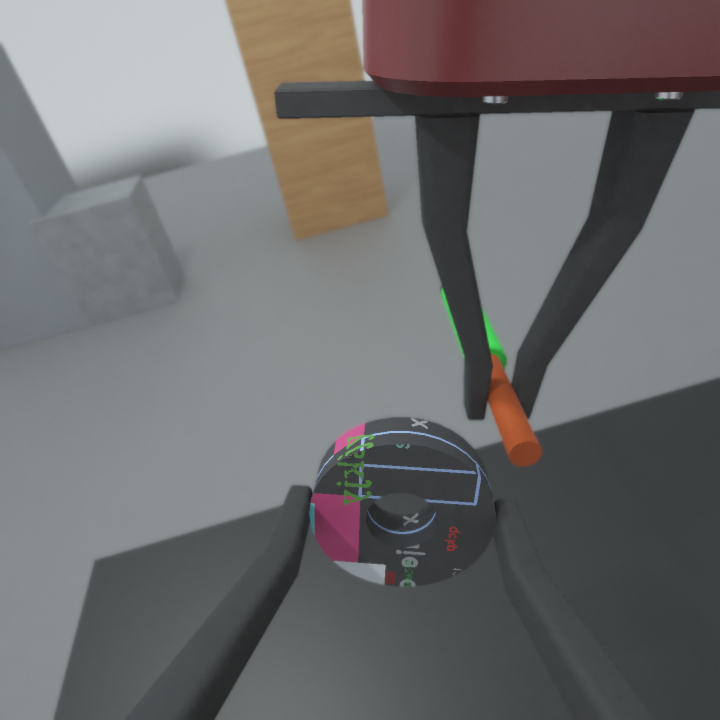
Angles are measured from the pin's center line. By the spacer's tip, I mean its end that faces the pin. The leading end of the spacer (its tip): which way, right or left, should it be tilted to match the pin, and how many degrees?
Left, 3°
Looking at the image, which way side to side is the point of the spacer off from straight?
Right
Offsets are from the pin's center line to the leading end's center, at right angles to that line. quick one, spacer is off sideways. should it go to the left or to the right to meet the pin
to the right
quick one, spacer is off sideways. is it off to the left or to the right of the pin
to the left
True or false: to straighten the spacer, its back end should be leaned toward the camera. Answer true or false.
false
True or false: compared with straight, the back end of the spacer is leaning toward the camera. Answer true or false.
true
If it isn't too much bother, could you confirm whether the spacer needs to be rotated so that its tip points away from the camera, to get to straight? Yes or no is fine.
No
